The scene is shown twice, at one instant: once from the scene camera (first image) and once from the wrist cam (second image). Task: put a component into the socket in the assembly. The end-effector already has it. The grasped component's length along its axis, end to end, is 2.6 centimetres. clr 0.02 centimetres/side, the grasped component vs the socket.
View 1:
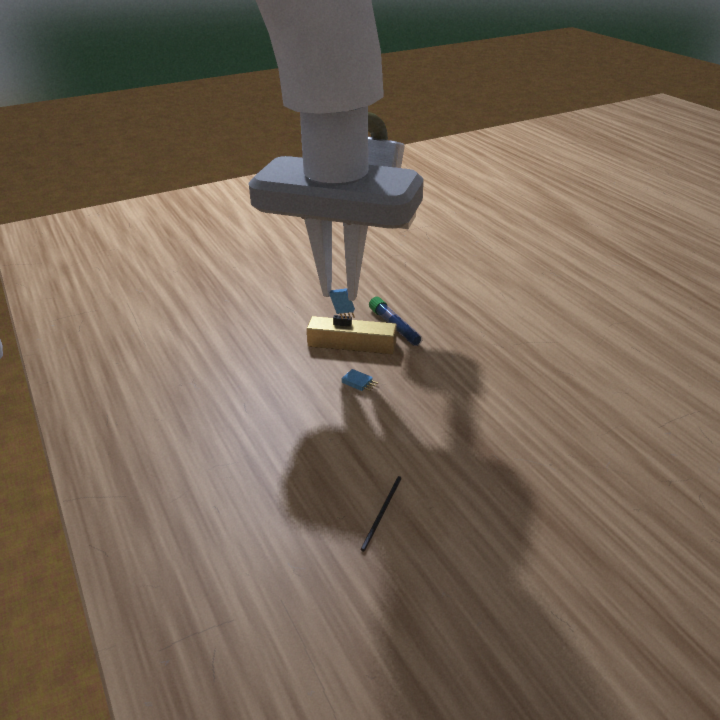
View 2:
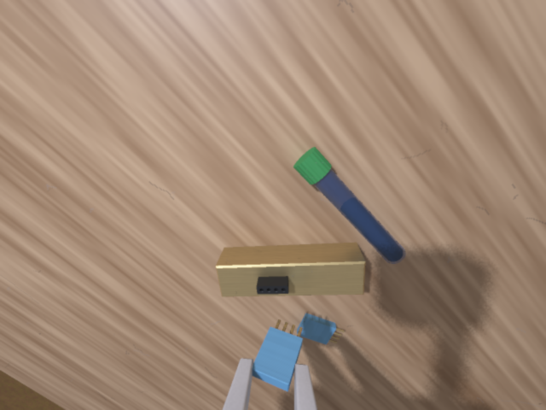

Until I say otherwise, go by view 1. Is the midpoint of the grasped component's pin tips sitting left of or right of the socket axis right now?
right
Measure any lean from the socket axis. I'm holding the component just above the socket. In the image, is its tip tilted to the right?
Yes
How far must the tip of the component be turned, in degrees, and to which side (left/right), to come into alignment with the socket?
17 degrees, left
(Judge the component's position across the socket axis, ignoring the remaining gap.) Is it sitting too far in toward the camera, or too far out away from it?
Too far in toward the camera
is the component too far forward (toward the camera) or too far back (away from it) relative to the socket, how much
too far forward, 14.2 mm
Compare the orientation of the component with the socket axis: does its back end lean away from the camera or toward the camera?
away
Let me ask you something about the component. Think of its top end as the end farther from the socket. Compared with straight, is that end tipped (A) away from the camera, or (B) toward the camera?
A
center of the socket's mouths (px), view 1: (342, 317)
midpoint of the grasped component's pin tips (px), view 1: (348, 318)
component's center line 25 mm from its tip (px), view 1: (338, 292)
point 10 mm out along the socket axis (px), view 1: (342, 307)
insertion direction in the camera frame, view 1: [0.01, 0.81, 0.59]
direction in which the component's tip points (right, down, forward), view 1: [0.30, 0.79, 0.53]
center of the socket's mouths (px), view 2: (272, 290)
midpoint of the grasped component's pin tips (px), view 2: (290, 324)
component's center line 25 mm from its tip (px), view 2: (270, 376)
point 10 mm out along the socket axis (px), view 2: (270, 305)
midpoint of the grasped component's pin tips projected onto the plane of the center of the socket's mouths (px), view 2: (290, 310)
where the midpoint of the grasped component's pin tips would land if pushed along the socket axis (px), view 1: (348, 326)
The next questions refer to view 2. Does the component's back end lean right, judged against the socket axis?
no
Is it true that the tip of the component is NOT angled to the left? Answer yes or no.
yes
